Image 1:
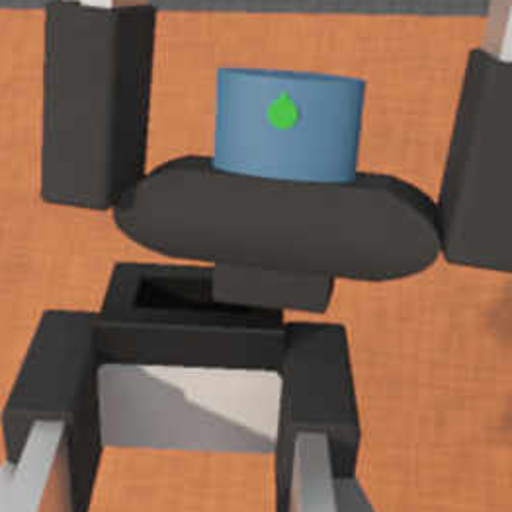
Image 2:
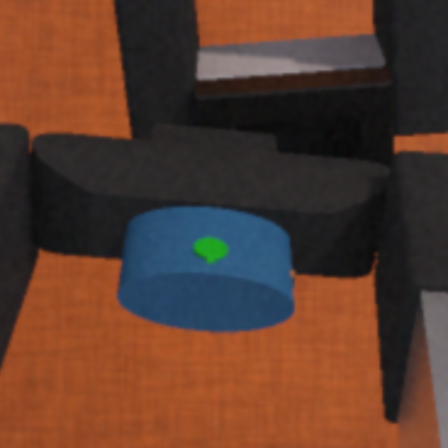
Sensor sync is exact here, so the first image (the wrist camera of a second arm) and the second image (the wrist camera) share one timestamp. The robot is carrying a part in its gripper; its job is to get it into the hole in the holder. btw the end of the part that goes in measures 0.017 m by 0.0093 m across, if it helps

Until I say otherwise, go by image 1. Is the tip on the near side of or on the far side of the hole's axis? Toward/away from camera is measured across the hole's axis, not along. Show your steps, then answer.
Image 1: tip at [274, 296], hole at [194, 293]
Image 2: tip at [211, 156], hole at [297, 155]
Let g be the gap along the axis, d the offset away from image 1's camera, and s the offset to the right in image 1
s ≈ 12.0 mm
In image 1 it looks -0.2 mm out along the axis: 0.87 g + 0.49 d - 0.03 s = -0.2
In image 2 it looks -1.4 mm out along the axis: 0.4 g + 0.92 d - 0.05 s = -1.4
Solving: g = 0.9 mm, d = -1.3 mm
So: Near side
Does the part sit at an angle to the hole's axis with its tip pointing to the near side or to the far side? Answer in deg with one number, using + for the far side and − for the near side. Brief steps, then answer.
If it were straight, the part would be seen about 60° from end-on
It's seen about 68° from end-on
Its back end leans 68 - 60 = 8° to the far side, so its tip points to the near side
So: -8
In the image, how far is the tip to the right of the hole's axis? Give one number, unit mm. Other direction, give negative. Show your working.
Tip at [274, 296], hole at [194, 293]
Gap along the axis ≈ 0.8 mm
Pushed straight in, it lands at [273, 301]
Its miss has a component of 79.4 px right
Scale that way ≈ 6.62 px/mm
Offset = 79.4 / 6.62 = 12.0 mm
So: 12.0
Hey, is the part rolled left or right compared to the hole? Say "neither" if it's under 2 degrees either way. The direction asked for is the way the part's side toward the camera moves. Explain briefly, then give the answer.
Across its tip, its midline runs from [221, 290] to [327, 303]
Matched to the hole, that would run from [220, 293] to [327, 299]
So it's rolled about 11° left
So: Left
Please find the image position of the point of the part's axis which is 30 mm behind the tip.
[289, 92]
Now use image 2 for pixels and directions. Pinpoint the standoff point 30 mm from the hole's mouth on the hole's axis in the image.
[310, 259]
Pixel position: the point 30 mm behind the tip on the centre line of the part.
[206, 290]
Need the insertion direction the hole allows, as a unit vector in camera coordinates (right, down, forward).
[-0.02, -0.43, 0.90]
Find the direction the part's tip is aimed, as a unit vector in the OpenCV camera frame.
[-0.02, -0.55, 0.84]
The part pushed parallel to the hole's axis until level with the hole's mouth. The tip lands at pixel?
[211, 153]
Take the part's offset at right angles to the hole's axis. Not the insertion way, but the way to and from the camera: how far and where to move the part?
0.7 mm farther from the camera
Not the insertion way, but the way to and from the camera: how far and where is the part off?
0.7 mm too close to the camera
